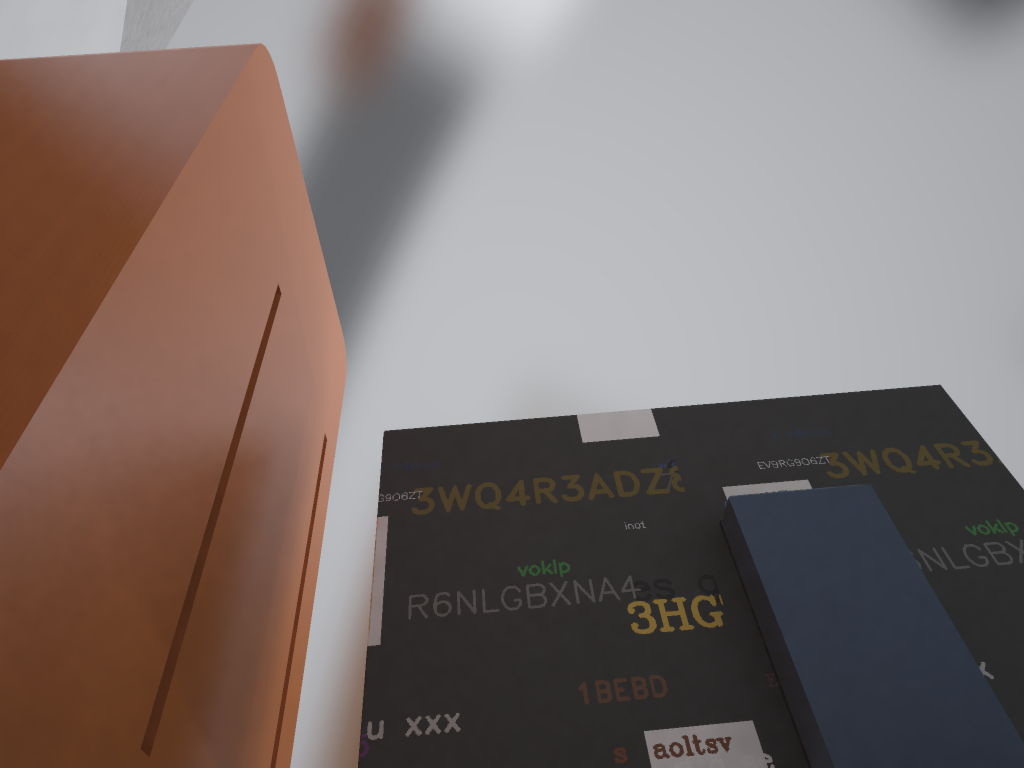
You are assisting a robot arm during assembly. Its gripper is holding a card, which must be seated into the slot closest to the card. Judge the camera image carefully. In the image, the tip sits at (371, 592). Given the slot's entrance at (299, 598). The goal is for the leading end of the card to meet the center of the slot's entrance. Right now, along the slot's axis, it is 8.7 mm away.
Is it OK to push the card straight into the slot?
Yes. It's lined up and straight, so push it straight in.
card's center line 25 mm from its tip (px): (575, 573)
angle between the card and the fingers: 90 degrees
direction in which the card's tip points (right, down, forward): [-1.00, 0.08, -0.04]
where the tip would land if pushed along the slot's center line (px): (299, 598)
